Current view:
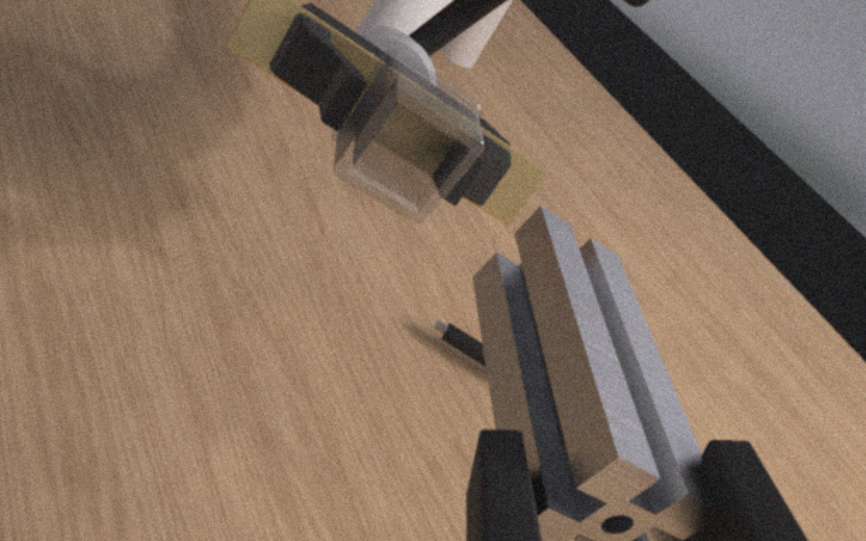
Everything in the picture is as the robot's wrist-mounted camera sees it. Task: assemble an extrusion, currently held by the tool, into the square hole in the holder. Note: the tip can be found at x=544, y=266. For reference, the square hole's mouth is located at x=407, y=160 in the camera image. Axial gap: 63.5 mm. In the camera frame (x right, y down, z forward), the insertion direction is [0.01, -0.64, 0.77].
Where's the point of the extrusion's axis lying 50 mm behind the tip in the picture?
x=601, y=469

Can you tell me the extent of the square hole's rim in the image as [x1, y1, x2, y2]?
[352, 107, 464, 208]

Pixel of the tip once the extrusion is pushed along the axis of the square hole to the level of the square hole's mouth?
x=504, y=124

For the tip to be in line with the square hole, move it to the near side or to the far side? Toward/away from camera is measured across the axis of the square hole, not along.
Far side

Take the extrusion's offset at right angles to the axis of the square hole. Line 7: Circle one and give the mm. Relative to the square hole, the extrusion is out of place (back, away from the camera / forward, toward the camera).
Forward, toward the camera, 4.8 mm

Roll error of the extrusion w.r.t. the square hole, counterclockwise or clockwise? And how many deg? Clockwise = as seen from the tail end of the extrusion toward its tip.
0°

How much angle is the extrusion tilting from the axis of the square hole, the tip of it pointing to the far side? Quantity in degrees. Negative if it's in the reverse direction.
0

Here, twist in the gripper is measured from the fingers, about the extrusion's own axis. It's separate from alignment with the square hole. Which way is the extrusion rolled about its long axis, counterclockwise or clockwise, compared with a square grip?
Clockwise
